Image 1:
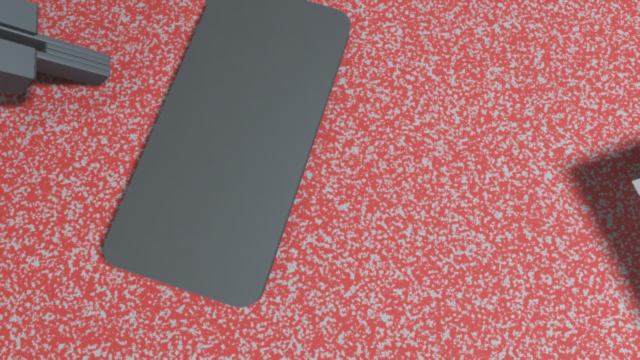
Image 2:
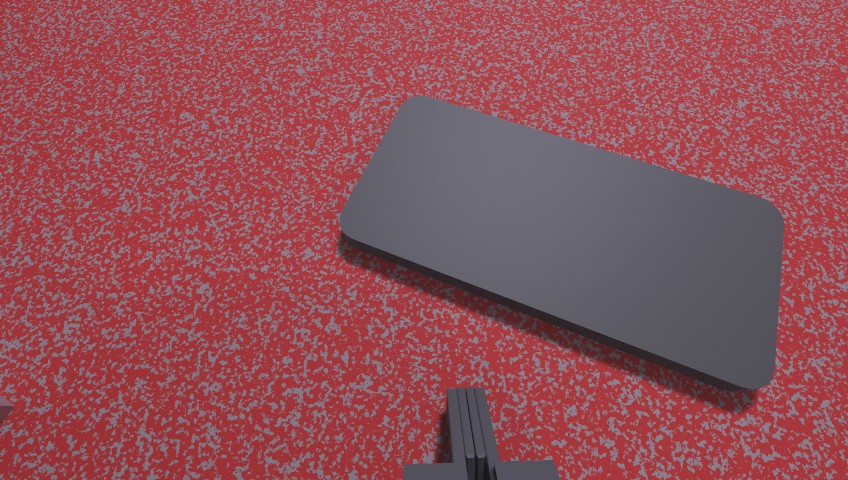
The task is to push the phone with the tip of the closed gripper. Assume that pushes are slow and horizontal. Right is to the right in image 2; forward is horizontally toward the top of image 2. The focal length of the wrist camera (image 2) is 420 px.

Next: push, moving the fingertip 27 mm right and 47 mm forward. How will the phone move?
It slides along with almost no turn.

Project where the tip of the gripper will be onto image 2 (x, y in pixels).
(538, 256)
